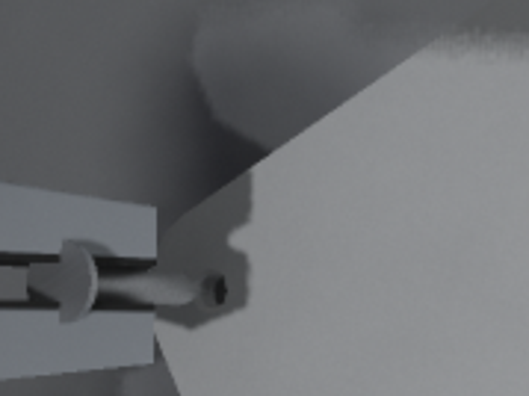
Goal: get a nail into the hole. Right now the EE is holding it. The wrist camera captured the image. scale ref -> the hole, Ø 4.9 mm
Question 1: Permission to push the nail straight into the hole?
Yes. It's lined up and straight, so push it straight in.

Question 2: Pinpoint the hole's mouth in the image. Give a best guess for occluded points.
[210, 291]

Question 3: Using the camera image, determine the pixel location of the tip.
[209, 291]

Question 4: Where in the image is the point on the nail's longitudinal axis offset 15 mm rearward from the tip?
[135, 286]

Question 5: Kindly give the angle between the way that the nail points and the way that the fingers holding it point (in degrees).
44

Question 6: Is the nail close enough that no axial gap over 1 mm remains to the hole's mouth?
Yes

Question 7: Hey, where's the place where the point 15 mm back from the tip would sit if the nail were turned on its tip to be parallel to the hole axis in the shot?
[135, 286]

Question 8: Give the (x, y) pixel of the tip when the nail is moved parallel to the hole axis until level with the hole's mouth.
[209, 291]
